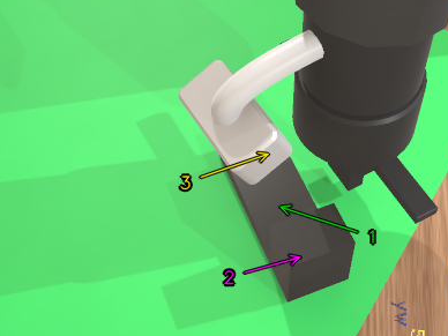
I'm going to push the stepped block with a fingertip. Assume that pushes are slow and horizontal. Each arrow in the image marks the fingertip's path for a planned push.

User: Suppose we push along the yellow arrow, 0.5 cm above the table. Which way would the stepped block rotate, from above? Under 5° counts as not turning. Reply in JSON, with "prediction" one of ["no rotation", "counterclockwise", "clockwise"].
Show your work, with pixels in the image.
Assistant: The push goes from [200, 177] to [267, 154].
In the image, it goes mostly right.
The center of mass is at [292, 224]. Projected to the push's height, it's at [291, 232].
The push's line passes above the center of mass.
Pushing right, above the center of mass, turns it clockwise.
Answer: {"prediction": "clockwise"}
